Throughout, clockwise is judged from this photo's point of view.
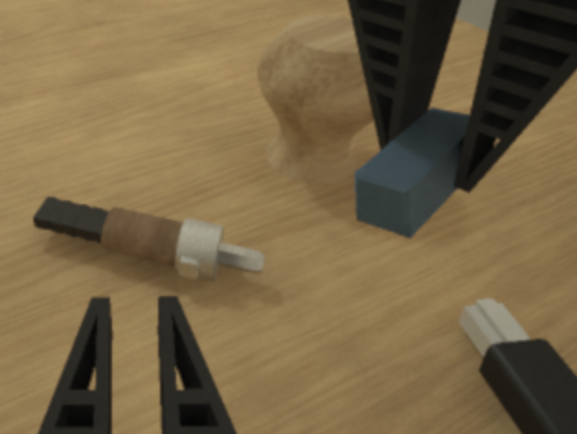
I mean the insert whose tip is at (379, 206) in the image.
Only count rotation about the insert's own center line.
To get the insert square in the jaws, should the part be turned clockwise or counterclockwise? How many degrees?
12 degrees clockwise
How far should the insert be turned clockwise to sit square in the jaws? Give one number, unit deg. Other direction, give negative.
12
